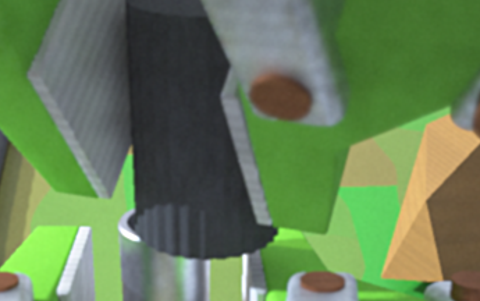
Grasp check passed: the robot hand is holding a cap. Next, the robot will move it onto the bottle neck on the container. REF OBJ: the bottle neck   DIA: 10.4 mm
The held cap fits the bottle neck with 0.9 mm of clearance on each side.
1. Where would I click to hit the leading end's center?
(207, 226)

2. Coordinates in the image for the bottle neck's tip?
(164, 221)

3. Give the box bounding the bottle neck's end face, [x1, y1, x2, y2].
[118, 202, 209, 241]

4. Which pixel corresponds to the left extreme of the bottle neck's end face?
(118, 221)

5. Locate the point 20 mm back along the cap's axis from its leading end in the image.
(208, 43)

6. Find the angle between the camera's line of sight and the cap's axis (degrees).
64°

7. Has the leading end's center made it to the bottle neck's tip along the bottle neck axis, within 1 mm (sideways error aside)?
yes

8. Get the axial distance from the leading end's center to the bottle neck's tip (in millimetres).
0.1 mm

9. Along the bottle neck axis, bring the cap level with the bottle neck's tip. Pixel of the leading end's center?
(207, 227)

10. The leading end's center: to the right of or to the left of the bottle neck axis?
right

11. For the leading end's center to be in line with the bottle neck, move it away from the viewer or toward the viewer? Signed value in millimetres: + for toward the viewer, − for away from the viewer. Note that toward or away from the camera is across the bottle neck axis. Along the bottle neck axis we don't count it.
-1.8

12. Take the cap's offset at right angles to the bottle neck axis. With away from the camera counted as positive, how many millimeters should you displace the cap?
1.8 mm
